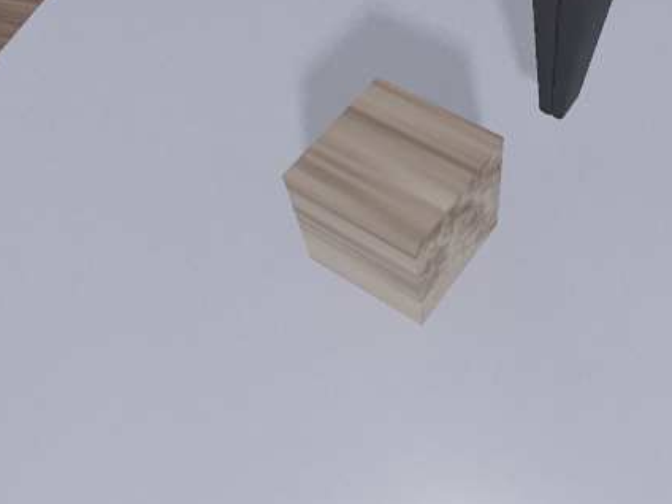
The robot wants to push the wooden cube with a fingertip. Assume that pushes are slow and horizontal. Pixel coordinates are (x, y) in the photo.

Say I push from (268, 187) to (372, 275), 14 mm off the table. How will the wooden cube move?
It slides, and turns counterclockwise by about 45° (seen from above).
